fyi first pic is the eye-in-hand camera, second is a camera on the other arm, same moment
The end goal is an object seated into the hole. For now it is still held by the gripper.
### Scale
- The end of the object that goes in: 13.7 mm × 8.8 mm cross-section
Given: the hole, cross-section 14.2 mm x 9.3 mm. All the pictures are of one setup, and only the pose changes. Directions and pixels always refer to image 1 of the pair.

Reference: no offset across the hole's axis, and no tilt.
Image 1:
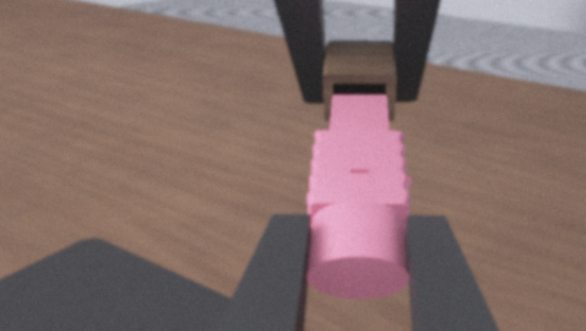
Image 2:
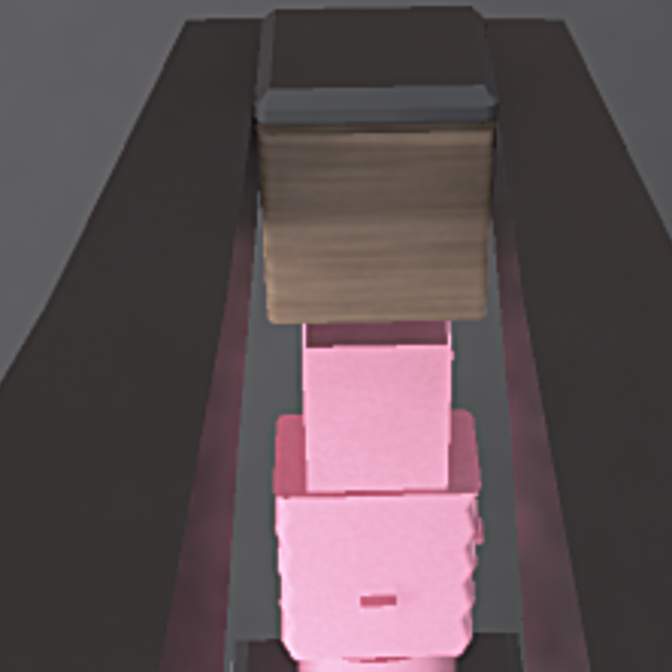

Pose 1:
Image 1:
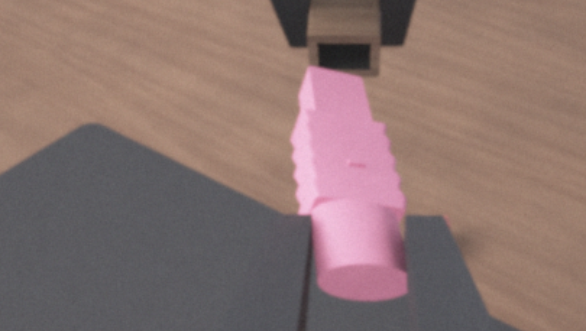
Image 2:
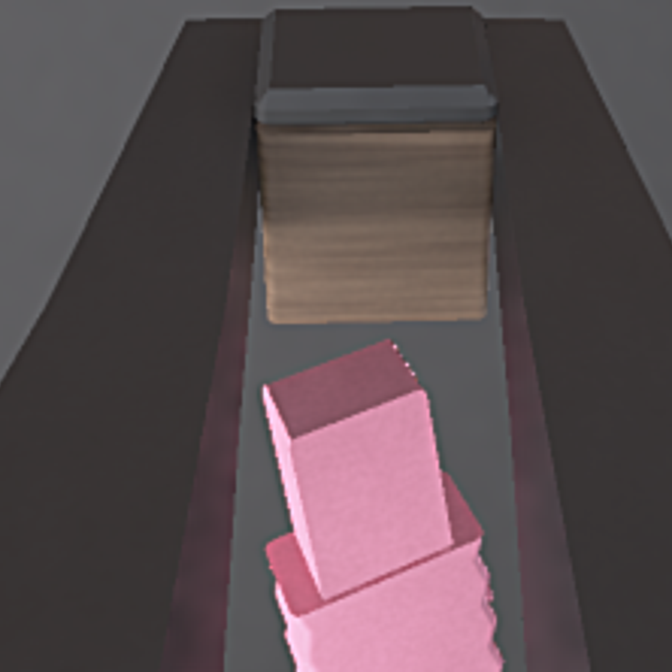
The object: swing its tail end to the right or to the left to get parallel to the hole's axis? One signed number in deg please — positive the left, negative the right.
8
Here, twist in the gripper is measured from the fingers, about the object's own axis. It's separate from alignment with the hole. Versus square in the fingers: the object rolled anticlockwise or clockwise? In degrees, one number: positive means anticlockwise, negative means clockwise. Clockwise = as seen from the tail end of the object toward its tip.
-19
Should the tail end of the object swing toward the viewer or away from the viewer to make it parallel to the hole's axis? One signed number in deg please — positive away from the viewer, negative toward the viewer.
8
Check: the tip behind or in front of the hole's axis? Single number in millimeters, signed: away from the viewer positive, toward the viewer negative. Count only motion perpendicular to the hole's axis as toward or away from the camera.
-2.0
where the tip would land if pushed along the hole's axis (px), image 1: (331, 50)

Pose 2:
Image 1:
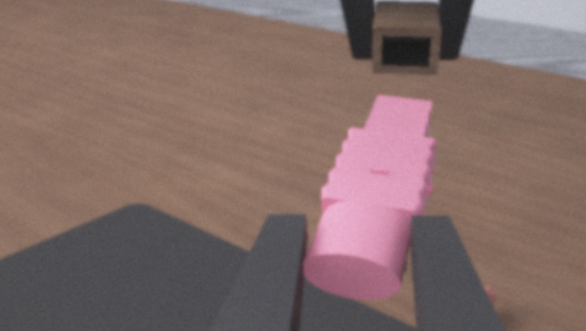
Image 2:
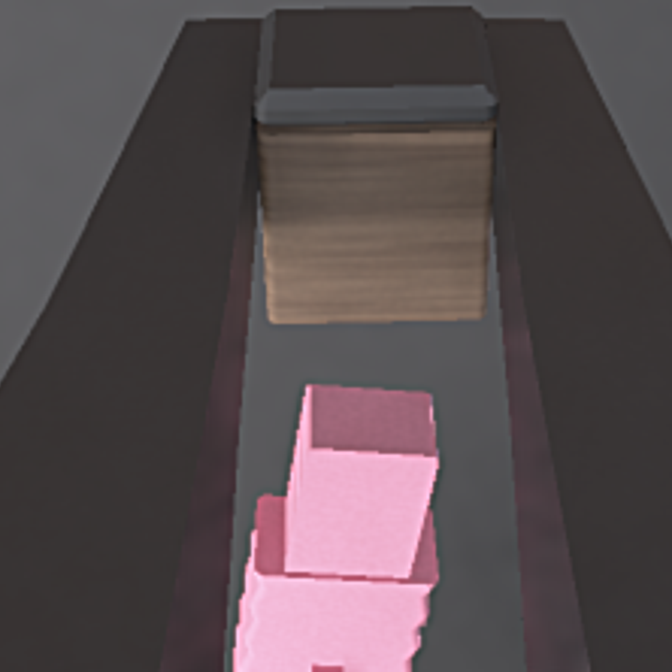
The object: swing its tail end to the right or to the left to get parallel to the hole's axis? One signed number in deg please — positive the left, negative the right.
-9
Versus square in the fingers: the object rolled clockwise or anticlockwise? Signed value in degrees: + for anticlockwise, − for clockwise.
-1
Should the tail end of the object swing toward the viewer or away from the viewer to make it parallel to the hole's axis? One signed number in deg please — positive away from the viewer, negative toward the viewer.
1
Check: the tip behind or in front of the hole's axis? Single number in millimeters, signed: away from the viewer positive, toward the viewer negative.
5.3
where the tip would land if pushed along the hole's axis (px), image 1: (403, 68)

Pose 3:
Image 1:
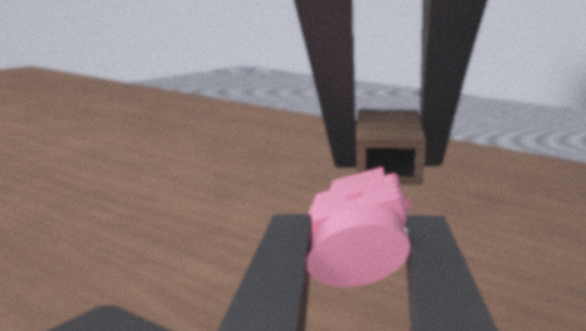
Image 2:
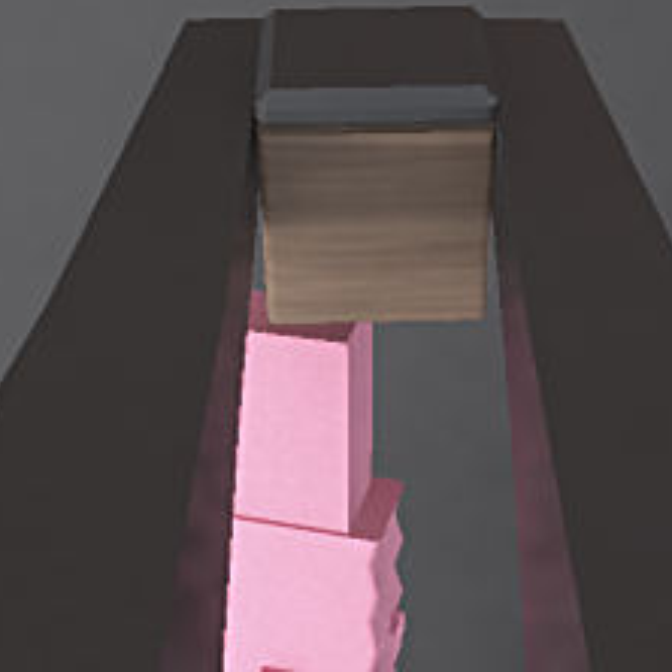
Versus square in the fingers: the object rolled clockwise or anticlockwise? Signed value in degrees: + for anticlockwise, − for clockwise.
16
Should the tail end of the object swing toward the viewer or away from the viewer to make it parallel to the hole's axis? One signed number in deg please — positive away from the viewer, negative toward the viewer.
19
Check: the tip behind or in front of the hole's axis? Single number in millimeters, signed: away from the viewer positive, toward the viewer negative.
2.9
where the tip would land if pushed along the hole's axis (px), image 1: (362, 172)
